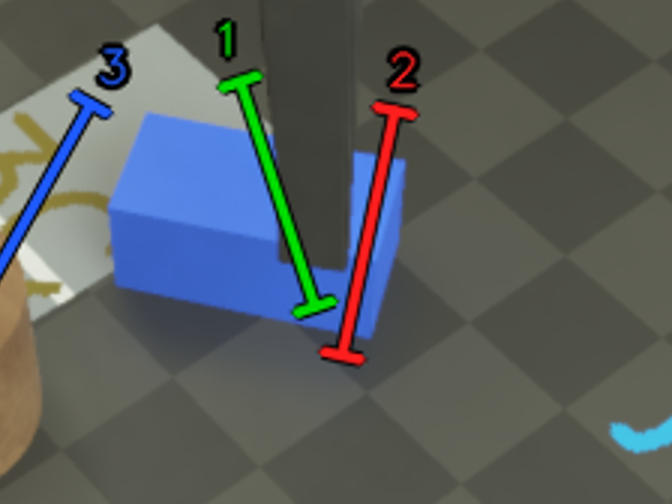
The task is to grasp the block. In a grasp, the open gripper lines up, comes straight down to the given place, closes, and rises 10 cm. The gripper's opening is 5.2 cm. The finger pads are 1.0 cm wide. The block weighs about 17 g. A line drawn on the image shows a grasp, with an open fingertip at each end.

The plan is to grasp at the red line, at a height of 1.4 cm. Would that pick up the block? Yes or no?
Yes
